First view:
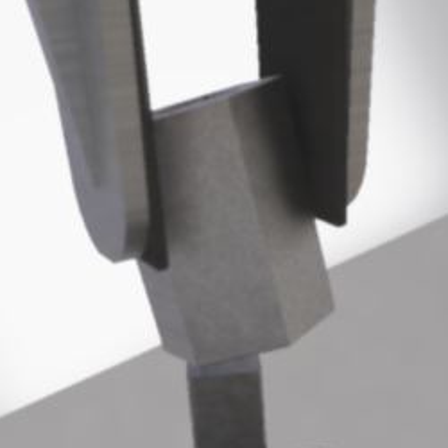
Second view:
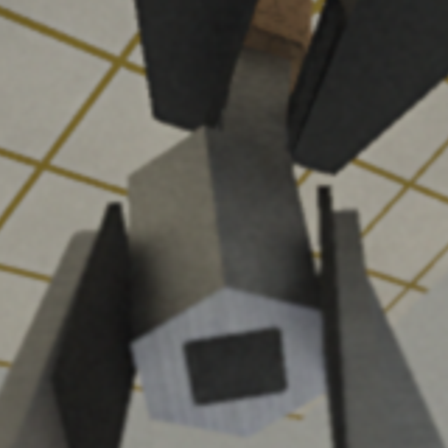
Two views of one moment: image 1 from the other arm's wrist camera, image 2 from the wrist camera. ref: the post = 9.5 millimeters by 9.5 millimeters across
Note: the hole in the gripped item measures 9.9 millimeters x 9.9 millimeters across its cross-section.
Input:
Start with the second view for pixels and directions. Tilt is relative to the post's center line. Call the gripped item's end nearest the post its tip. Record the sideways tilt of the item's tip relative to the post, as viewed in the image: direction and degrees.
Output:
Left, 10°
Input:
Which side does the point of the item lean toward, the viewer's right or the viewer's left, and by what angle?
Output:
The viewer's left, 10°
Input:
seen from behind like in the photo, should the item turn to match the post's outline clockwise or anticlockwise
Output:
clockwise
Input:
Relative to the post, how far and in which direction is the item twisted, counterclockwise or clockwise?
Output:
It's twisted 24° counterclockwise.
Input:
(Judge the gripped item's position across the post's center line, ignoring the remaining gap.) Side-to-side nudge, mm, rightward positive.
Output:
3.0 mm
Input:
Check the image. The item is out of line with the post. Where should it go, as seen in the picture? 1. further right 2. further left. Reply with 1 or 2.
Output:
1
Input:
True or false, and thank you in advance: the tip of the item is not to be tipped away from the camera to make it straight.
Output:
False
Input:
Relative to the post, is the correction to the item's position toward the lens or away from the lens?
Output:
Away from the lens
